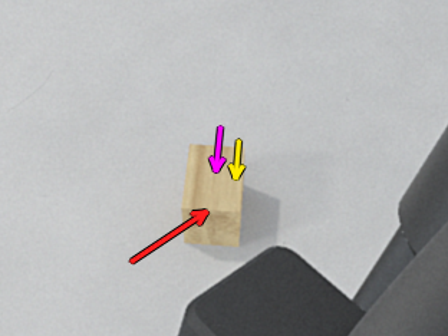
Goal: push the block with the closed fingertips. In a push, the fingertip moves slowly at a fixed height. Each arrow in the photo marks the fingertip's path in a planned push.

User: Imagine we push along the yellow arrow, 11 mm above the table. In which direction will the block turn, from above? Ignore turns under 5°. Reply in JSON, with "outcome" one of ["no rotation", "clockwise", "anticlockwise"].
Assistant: {"outcome": "clockwise"}

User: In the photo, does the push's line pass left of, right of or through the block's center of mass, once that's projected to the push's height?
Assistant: Right of it

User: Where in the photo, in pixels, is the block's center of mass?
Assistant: (214, 195)

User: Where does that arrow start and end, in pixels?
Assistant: From (238, 141) to (235, 177)
